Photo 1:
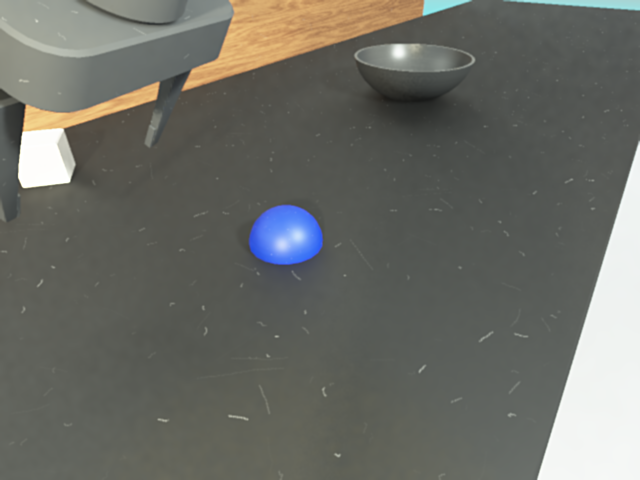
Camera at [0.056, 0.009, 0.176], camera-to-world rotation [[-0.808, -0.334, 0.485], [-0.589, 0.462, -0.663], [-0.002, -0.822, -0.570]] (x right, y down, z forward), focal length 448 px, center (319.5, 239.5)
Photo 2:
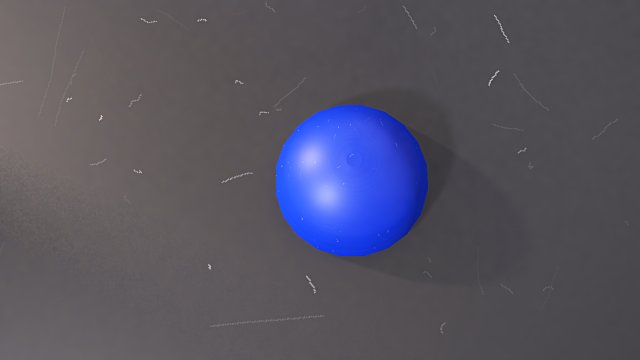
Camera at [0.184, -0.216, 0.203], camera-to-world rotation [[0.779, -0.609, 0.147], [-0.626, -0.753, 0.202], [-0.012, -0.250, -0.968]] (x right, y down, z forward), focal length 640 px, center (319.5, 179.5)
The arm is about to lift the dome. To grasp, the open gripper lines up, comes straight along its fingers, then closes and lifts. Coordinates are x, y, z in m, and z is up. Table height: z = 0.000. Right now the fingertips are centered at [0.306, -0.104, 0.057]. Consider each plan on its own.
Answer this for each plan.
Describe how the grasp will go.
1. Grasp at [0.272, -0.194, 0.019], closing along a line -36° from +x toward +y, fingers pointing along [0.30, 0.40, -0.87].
A finger hits the dome on the way in.
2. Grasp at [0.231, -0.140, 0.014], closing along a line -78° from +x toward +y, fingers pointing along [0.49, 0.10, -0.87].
A finger hits the dome on the way in.
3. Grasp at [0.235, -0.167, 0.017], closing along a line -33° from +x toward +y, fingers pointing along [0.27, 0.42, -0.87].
A finger catches its edge, and pushes it aside.
